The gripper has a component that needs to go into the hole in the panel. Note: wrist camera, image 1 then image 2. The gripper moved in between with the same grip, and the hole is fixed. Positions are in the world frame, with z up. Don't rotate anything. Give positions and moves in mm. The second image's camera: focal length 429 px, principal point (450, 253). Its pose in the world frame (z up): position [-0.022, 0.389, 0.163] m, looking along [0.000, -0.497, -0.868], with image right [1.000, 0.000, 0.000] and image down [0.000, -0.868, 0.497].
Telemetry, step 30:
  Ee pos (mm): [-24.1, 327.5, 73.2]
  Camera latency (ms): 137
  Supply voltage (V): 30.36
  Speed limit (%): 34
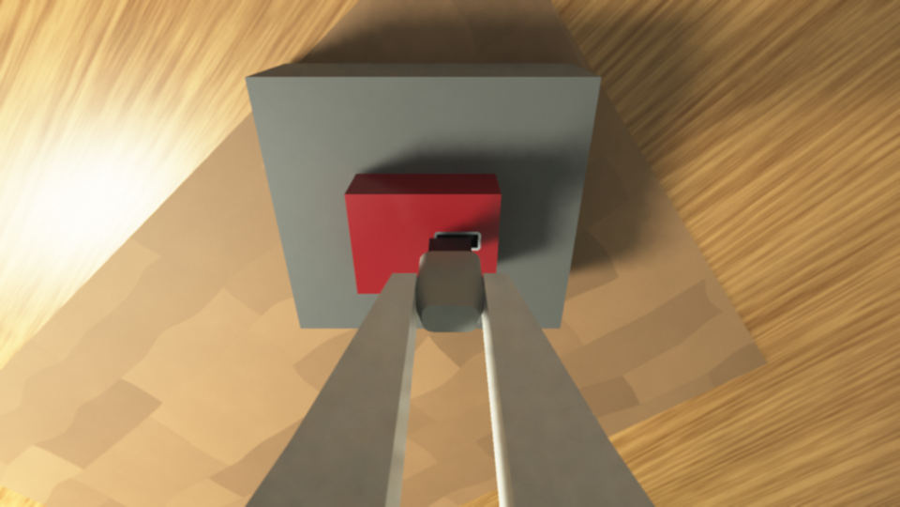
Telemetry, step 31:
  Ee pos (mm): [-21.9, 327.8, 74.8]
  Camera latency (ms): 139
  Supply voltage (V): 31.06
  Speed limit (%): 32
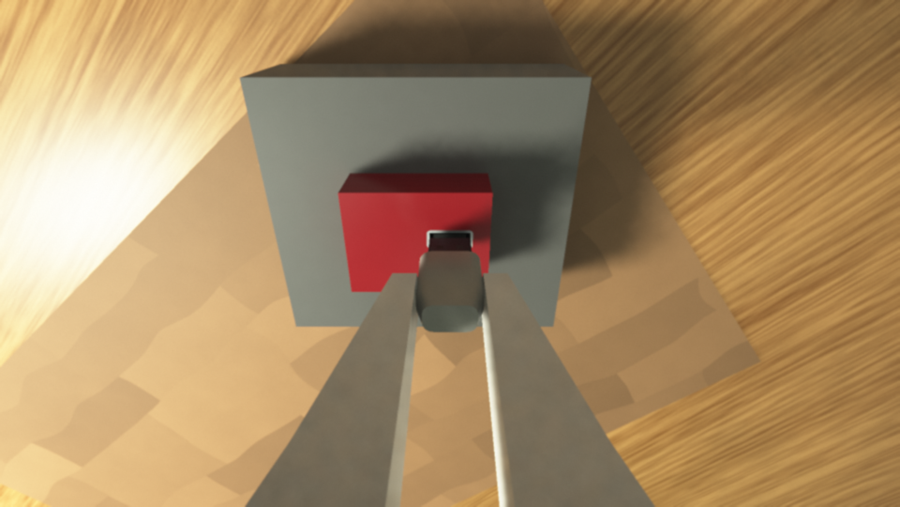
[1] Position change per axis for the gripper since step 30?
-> [2.2, 0.3, 1.6]

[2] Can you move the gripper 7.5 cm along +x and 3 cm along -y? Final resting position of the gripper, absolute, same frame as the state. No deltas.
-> [53.1, 297.8, 74.8]

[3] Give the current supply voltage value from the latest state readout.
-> 31.06 V

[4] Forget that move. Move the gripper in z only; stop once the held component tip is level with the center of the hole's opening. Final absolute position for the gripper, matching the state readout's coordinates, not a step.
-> [-21.9, 327.8, 72.2]
